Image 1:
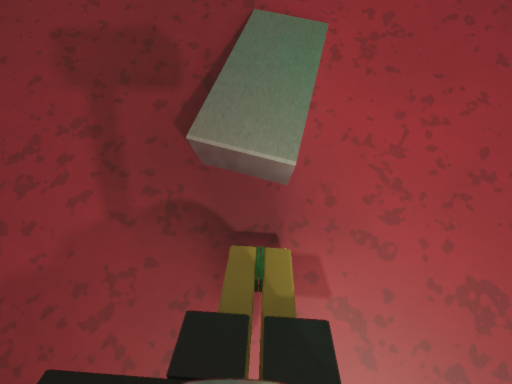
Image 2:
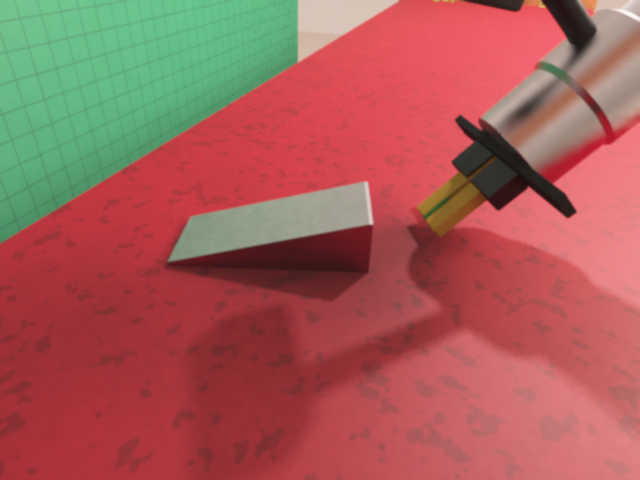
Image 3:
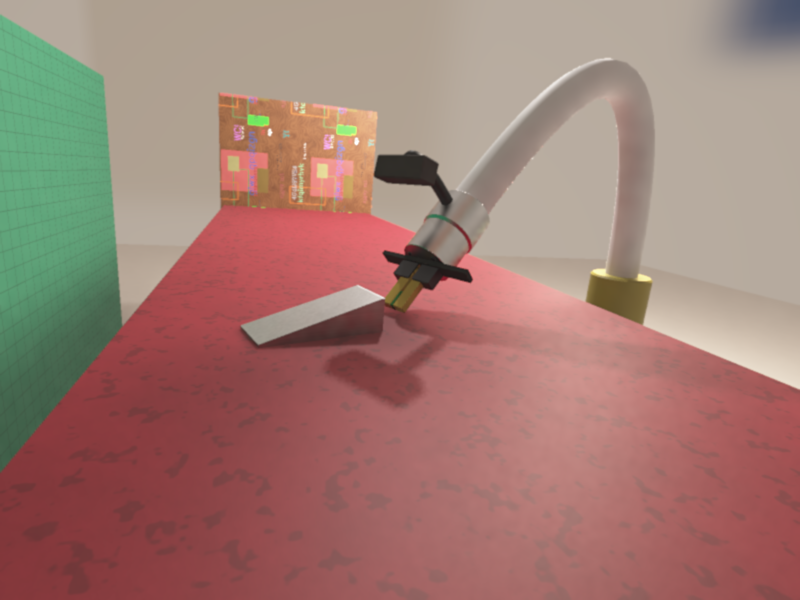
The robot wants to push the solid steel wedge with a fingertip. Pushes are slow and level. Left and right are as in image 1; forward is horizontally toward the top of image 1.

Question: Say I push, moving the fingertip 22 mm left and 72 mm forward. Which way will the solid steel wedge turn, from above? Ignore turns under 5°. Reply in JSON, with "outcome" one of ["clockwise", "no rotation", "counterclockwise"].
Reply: {"outcome": "clockwise"}

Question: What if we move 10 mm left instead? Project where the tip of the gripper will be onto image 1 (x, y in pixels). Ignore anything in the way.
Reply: (240, 252)
